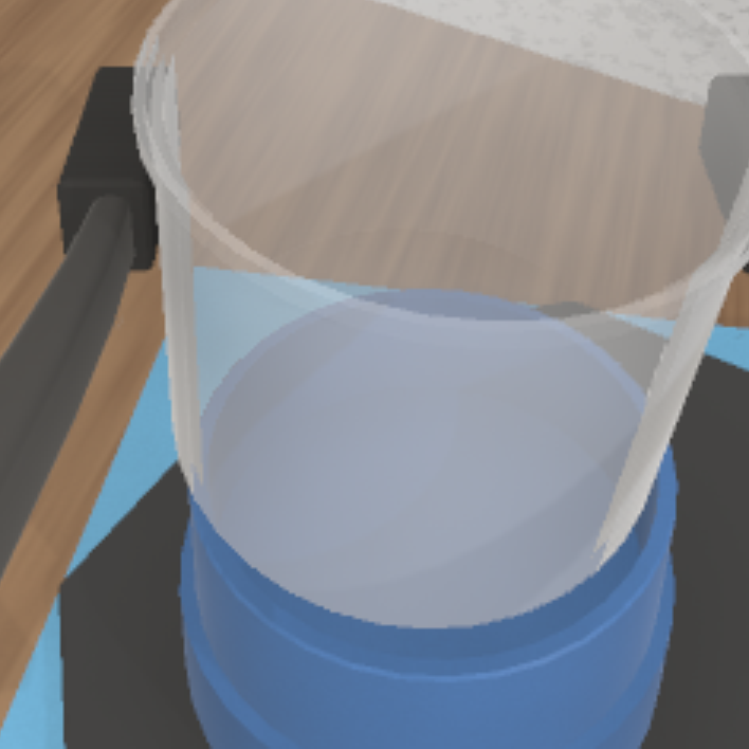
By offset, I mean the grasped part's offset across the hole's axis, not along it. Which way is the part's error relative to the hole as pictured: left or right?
Left
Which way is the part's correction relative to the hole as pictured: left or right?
Right
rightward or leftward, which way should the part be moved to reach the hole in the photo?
rightward
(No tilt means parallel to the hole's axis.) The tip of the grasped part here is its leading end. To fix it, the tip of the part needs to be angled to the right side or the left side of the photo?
It needs to be angled to the right side.
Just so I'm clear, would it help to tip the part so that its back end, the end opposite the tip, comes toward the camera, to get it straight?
No
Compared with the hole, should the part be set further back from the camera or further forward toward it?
Further back
